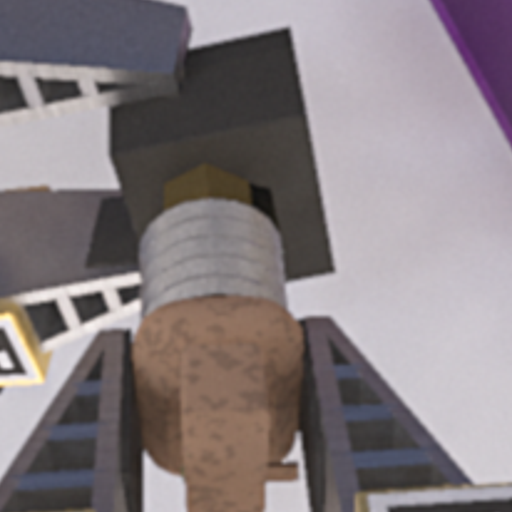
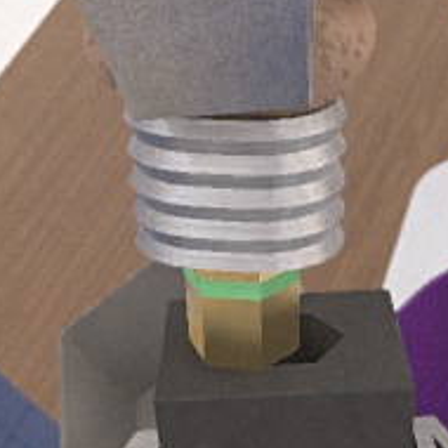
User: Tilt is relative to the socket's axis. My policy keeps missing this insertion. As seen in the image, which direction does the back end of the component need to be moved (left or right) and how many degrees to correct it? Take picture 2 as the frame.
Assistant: Left, 2 degrees
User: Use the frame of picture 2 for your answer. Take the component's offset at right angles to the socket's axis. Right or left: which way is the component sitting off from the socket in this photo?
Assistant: left
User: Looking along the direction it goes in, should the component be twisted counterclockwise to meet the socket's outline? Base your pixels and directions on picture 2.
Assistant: Yes.
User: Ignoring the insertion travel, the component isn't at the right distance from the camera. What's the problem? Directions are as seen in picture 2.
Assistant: It's too close to the camera.
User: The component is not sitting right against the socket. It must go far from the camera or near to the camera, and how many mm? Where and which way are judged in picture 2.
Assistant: Far from the camera, by 2 mm.
